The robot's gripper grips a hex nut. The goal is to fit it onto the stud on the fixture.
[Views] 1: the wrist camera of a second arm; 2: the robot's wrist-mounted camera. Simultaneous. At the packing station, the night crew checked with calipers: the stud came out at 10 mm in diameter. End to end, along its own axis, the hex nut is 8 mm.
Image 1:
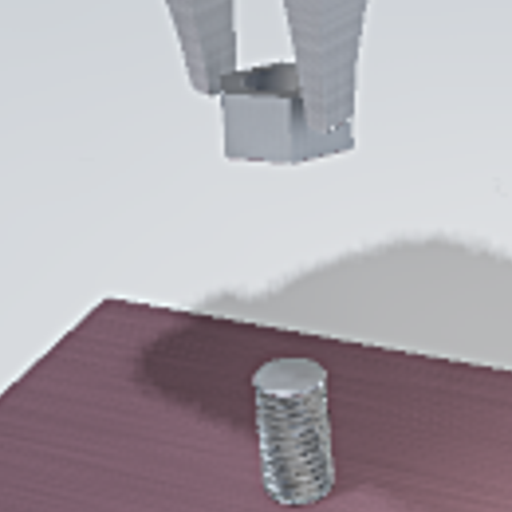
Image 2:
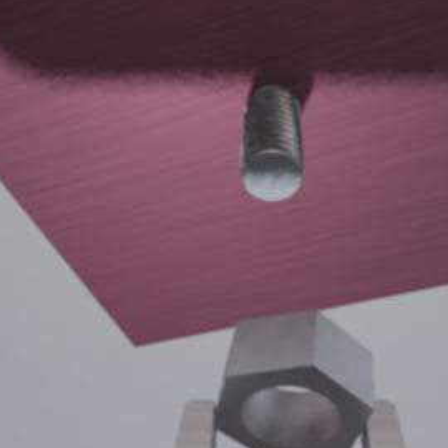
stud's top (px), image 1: [289, 374]
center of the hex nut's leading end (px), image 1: [287, 144]
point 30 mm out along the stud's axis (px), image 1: [274, 175]
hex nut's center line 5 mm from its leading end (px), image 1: [285, 106]
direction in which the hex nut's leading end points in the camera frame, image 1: [0.02, 0.93, 0.36]
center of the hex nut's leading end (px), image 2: [295, 361]
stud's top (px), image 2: [272, 177]
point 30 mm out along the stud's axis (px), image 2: [271, 327]
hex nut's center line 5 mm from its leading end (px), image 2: [292, 394]
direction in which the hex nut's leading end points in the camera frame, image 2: [0.09, -0.71, 0.69]
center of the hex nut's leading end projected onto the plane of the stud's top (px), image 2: [291, 177]
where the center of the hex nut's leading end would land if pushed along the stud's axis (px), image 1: [305, 381]
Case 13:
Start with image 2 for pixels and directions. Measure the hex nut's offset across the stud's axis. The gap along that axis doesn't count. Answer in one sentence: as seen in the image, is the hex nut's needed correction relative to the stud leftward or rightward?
Its needed correction is leftward.
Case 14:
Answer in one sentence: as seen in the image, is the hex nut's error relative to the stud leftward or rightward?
Its error is rightward.
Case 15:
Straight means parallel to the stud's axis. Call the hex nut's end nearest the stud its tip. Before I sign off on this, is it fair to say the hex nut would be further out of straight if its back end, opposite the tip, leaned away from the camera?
No
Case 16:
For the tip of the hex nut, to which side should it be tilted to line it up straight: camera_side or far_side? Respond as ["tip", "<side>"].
["tip", "camera_side"]
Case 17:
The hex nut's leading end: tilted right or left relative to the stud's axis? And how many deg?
right, 5°
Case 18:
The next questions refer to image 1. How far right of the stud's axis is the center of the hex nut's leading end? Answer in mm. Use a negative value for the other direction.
2.0
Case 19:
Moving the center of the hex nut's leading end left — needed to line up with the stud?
yes
